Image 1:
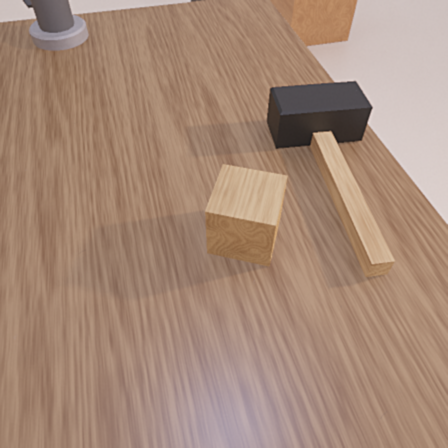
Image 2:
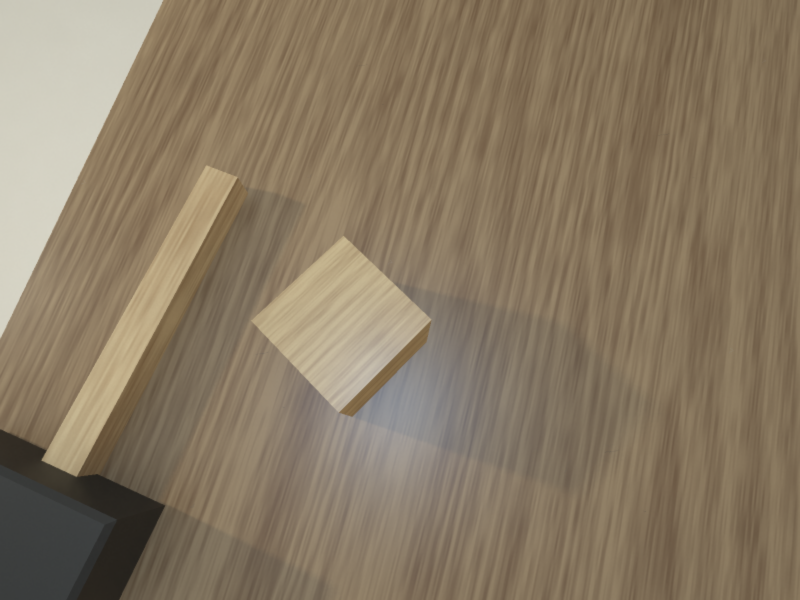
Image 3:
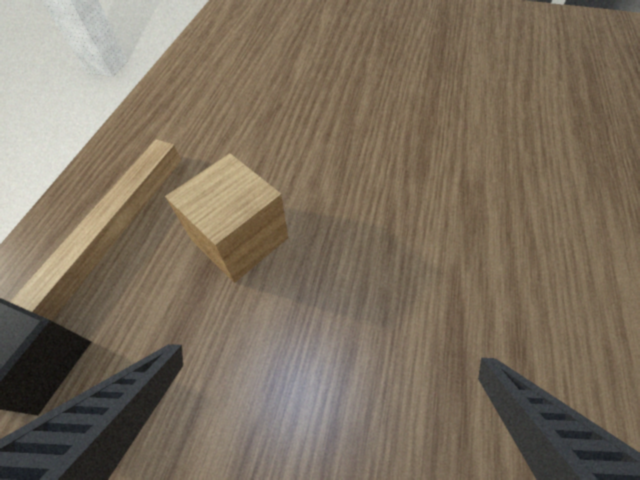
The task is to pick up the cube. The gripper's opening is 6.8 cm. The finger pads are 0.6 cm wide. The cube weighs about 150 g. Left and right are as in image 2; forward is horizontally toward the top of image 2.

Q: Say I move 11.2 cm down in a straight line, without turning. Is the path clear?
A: Yes
